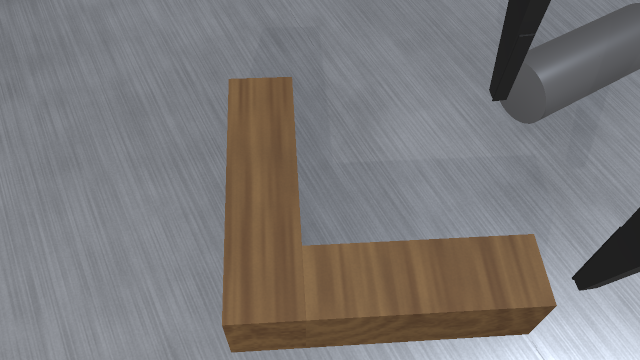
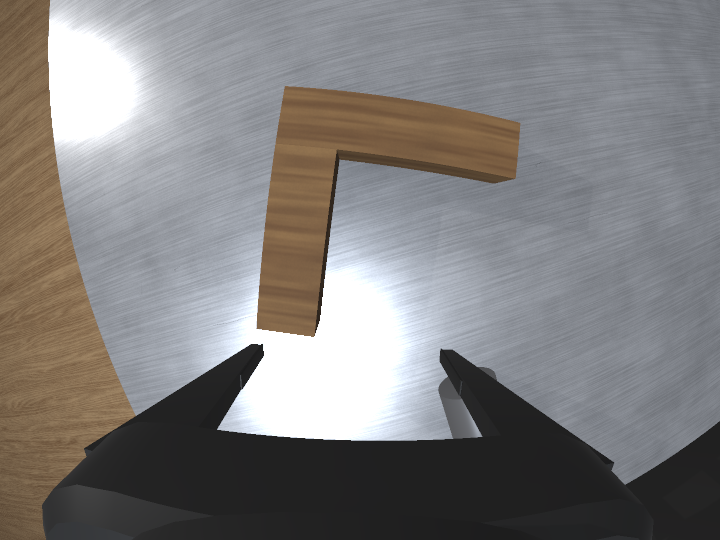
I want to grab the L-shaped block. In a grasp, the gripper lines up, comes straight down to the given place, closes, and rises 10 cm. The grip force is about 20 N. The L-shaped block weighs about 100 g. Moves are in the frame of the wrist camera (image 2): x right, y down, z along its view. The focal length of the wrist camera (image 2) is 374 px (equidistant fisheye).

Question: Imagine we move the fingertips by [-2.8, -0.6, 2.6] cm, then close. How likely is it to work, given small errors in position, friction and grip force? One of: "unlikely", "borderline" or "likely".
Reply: unlikely

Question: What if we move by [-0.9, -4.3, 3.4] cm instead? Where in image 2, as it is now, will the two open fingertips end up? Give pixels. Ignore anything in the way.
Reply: [261, 257] and [410, 262]

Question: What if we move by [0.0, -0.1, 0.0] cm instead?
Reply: [263, 346] and [439, 351]

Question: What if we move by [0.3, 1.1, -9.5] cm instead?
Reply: [182, 477] and [531, 483]

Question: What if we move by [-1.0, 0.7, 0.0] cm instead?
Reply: [243, 364] and [417, 370]

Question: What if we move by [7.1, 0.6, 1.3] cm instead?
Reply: [415, 356] and [559, 352]

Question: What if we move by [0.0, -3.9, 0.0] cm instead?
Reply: [262, 264] and [441, 269]
